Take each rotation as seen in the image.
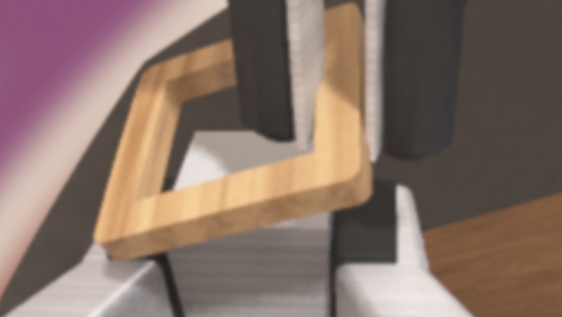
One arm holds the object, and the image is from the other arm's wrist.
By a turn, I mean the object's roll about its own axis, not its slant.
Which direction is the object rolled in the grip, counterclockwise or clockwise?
Counterclockwise
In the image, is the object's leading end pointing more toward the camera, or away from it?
Away
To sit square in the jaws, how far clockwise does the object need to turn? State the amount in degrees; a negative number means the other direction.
15.6
